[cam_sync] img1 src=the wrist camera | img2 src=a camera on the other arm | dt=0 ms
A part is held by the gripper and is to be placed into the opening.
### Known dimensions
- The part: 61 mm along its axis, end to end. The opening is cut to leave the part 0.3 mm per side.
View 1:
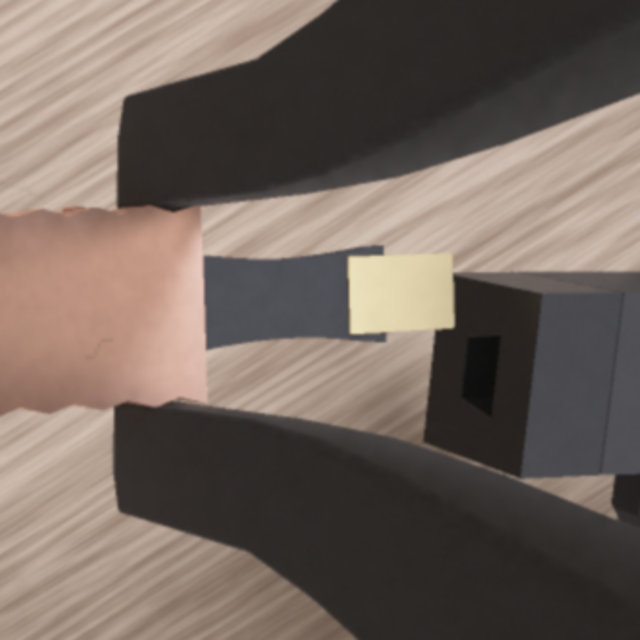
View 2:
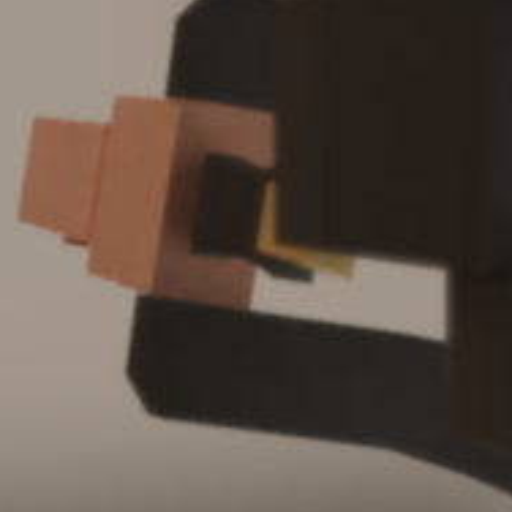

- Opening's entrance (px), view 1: [479, 372]
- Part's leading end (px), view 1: [440, 290]
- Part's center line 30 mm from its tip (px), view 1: [59, 309]
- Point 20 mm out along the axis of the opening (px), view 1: [234, 378]
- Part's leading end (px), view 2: [337, 230]
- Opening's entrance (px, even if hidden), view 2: [364, 119]
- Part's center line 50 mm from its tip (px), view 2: [98, 181]
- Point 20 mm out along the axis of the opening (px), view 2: [229, 119]
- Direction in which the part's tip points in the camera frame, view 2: [0.19, 0.03, -0.98]
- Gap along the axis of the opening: 4.3 mm
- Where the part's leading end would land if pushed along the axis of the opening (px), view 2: [371, 234]
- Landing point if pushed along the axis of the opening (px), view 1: [492, 290]

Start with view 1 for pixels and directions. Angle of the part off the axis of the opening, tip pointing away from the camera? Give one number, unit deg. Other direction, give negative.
2.0

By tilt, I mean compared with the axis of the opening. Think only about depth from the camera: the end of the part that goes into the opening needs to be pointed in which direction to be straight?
Toward the camera

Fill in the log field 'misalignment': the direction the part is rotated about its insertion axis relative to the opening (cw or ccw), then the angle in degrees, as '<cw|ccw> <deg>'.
ccw 9.0

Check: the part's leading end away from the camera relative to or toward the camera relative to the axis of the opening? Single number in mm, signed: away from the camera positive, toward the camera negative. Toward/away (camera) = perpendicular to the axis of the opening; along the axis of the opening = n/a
-1.5

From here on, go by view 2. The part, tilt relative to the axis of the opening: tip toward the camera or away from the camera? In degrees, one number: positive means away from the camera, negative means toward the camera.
-2.2

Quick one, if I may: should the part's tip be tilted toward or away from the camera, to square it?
Away

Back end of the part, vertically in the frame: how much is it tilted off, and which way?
1.7°, up

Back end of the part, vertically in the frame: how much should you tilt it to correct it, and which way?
1.7°, down
